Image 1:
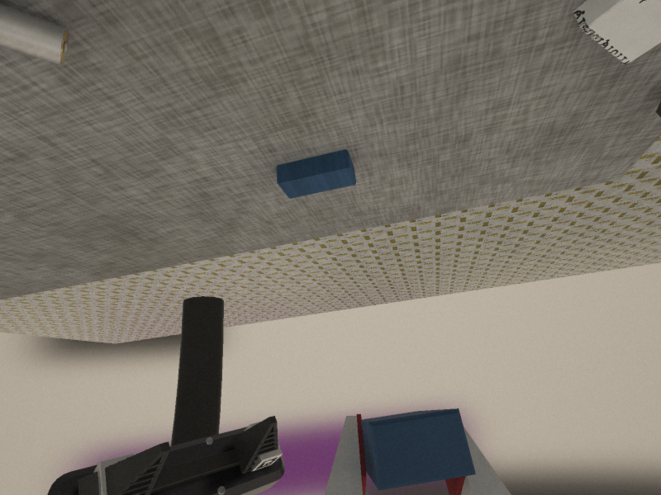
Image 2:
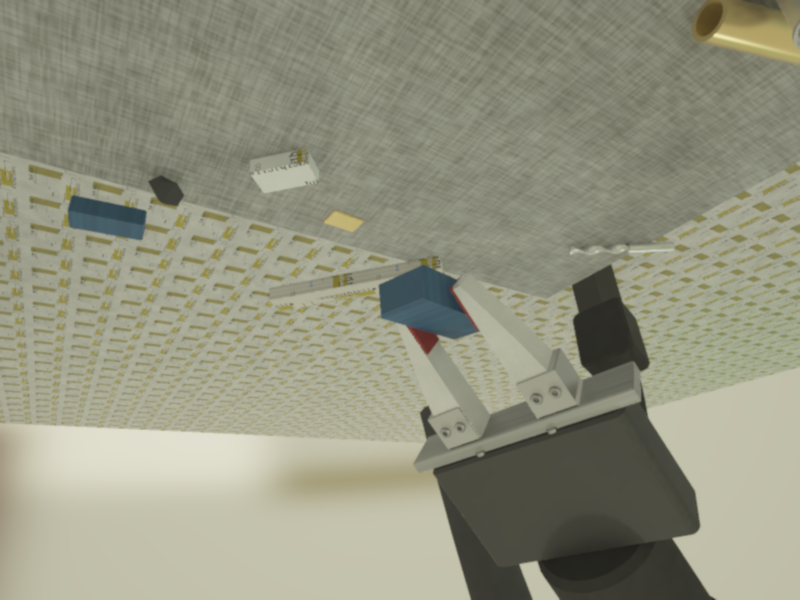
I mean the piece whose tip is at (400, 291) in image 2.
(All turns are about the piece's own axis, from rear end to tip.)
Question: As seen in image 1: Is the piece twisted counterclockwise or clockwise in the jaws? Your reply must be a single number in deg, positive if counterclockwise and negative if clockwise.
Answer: 8
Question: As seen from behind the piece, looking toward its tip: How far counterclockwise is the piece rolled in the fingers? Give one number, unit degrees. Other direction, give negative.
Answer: 8
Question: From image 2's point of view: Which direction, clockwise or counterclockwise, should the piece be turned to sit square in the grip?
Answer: Counterclockwise
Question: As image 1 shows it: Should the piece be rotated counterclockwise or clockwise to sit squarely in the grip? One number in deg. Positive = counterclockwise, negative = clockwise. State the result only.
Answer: -8
